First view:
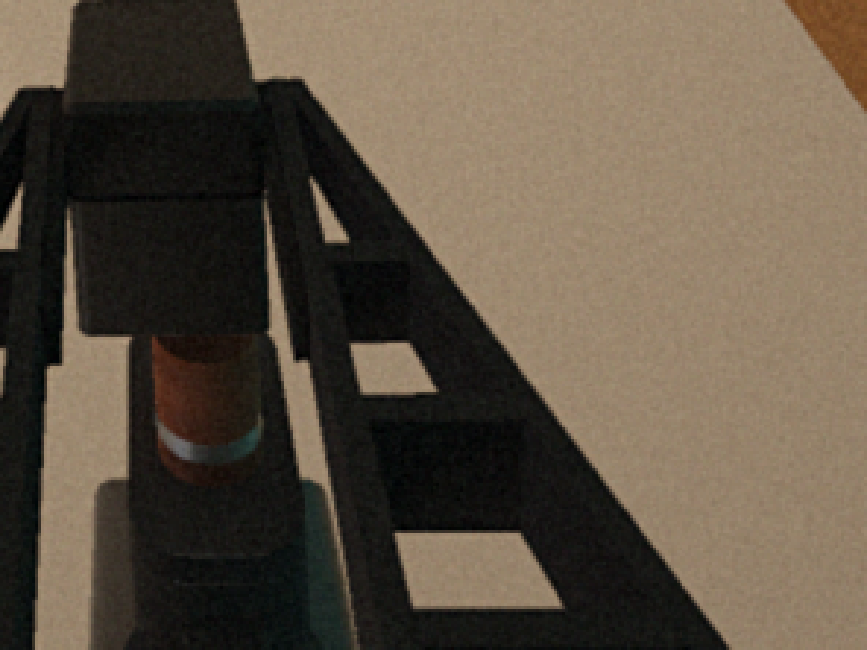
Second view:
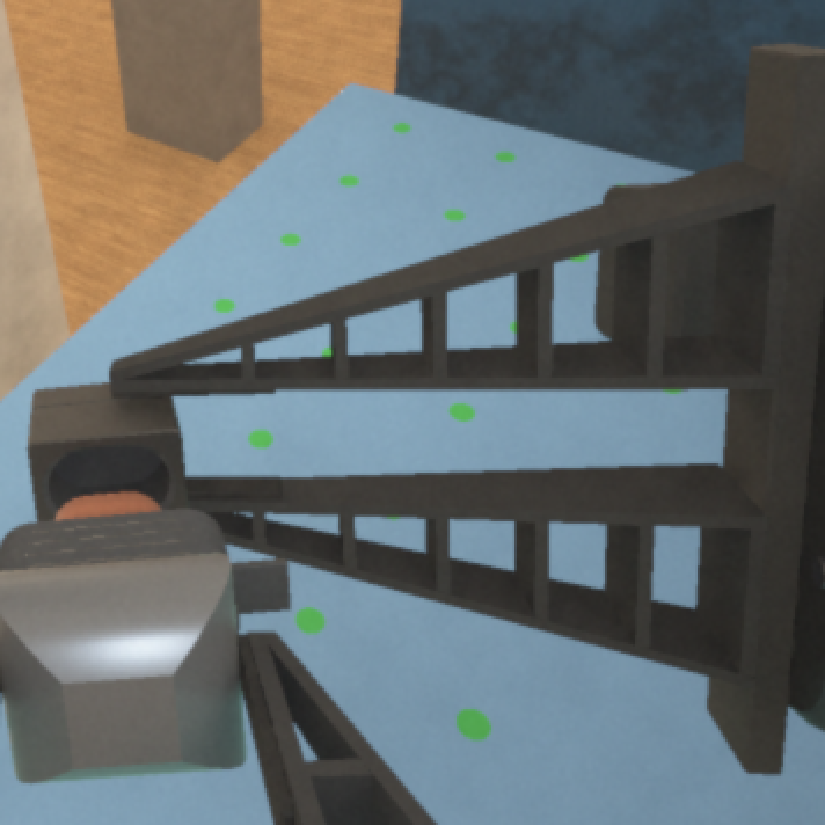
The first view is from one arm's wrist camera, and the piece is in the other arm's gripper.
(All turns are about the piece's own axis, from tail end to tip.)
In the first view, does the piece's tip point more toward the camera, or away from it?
Toward
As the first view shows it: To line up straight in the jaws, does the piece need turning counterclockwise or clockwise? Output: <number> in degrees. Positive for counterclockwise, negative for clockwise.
3
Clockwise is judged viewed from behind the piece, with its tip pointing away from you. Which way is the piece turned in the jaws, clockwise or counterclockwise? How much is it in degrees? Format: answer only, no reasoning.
Counterclockwise, 3°
